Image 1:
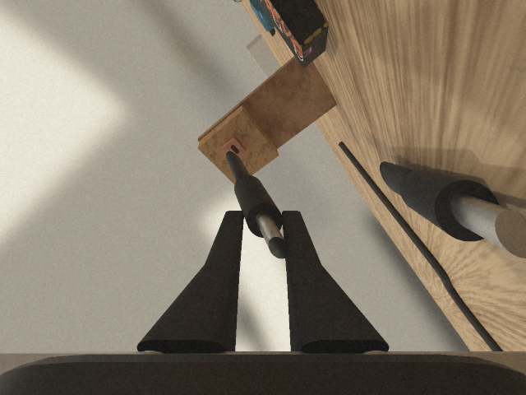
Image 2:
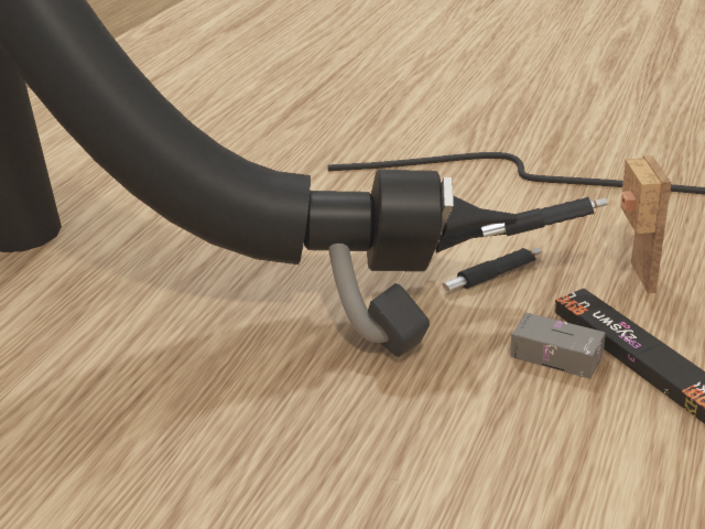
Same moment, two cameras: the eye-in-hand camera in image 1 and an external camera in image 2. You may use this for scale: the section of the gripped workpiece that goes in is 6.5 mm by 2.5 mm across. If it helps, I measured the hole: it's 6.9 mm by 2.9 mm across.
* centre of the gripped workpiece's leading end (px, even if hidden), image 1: [233, 158]
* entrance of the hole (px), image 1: [235, 149]
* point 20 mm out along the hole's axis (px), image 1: [235, 163]
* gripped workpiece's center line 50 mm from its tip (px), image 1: [251, 195]
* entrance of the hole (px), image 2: [623, 201]
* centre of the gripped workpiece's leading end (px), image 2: [606, 201]
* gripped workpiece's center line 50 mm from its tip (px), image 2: [534, 219]
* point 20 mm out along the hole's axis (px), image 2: [594, 203]
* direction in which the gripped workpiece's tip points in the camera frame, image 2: [0.97, -0.24, -0.10]
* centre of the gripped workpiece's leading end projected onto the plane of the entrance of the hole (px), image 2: [624, 200]
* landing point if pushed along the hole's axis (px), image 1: [233, 150]

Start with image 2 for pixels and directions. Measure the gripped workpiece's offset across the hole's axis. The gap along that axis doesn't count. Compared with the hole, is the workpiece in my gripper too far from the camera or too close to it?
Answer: It's too close to the camera.

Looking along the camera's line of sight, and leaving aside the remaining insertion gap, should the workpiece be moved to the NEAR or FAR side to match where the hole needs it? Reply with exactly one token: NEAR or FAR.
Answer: FAR

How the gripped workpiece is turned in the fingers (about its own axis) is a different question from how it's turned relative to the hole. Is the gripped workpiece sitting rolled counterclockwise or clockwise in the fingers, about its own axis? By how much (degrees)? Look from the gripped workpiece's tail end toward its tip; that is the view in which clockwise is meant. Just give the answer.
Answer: counterclockwise, 29°

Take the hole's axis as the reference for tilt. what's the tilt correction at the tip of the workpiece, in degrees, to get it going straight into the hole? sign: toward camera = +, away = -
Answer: -7°

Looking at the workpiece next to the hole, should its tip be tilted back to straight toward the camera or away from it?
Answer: Its tip should be tilted back away from the camera.

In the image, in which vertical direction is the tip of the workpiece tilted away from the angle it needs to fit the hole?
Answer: Up

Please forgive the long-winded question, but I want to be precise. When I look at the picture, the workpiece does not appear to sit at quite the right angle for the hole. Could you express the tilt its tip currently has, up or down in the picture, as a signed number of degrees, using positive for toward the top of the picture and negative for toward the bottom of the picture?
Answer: +10°

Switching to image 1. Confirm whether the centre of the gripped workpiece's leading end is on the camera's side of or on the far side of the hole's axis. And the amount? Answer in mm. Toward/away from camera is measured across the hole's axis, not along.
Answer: 0 mm

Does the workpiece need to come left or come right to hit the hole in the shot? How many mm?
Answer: Right, 1 mm

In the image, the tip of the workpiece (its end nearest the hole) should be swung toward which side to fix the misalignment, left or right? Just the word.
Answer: right

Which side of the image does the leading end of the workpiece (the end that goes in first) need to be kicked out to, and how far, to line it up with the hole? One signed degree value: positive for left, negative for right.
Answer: -9°
